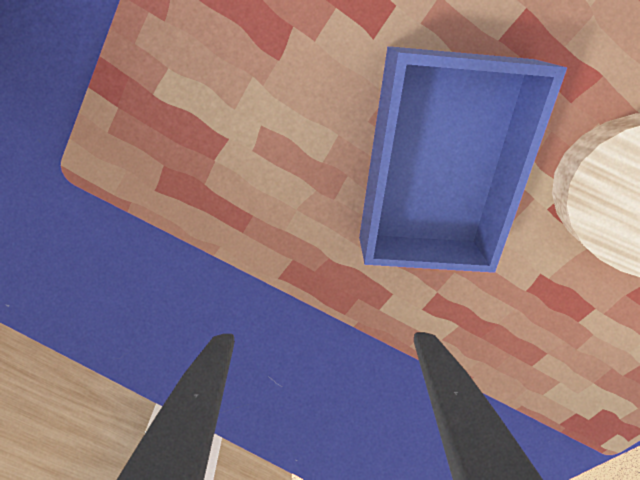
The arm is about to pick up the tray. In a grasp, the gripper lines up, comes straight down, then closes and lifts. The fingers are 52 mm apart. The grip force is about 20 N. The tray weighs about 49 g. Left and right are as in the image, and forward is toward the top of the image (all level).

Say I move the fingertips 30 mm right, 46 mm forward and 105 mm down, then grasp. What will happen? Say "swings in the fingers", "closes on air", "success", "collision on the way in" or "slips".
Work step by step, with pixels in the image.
Open fingertips: (328, 98) and (442, 99)
Their height above the table: 14 mm
Way in: clear.
The fingers overlap it by 15 mm from their tips.
Width at the pads: 3 mm
Once gripped, the pads press on it head-on.
Weight: about 49 g
Center of mass: (442, 164), 44 mm horizontally from the middle of where it's gripped
The pads can hold that.
Answer: success

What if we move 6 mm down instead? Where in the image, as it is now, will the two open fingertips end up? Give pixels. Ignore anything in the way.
(237, 323) and (409, 322)

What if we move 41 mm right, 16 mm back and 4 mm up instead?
(373, 387) and (544, 385)

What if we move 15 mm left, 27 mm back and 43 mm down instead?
(222, 315) and (348, 314)

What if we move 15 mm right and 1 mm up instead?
(285, 341) and (466, 340)

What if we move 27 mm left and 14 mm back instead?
(150, 373) and (321, 372)

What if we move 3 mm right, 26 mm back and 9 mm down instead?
(256, 376) and (409, 375)
